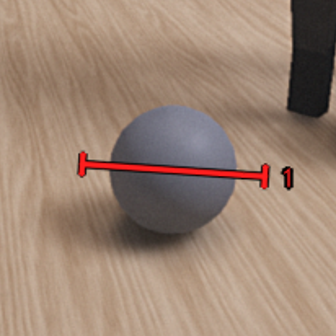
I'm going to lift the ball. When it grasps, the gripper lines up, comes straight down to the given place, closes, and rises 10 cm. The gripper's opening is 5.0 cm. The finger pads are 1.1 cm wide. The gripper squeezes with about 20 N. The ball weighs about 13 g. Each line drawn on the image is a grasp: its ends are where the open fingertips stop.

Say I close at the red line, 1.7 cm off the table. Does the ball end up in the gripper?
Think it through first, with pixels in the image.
Open fingertips: (82, 164) and (264, 176)
Way in: clear.
The fingers overlap it by 1.7 cm from their tips.
Width at the pads: 3.4 cm
Once gripped, the pads press on it head-on.
Weight: about 13 g
Center of mass: (172, 170), 0.0 cm horizontally from the middle of where it's gripped
The pads can hold that.
Answer: Yes.
